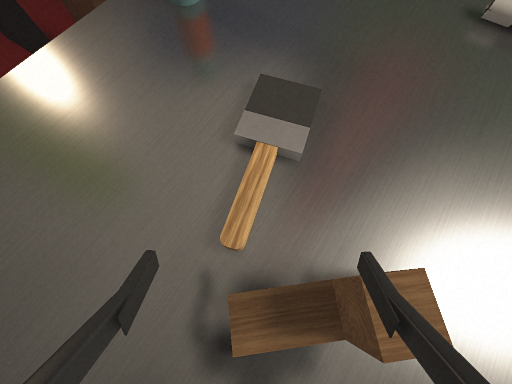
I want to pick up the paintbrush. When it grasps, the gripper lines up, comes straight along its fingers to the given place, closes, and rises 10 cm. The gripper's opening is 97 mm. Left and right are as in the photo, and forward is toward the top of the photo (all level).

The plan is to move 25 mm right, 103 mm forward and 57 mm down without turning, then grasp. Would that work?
Yes

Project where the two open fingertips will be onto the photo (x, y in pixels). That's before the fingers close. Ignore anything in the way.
(230, 140) and (344, 140)

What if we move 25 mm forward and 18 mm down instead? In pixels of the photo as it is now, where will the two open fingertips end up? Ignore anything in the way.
(175, 218) and (340, 219)

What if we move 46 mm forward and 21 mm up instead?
(154, 153) and (361, 153)

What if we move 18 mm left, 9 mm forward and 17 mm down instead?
(139, 244) and (311, 245)

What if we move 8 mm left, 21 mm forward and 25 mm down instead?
(164, 227) and (324, 228)
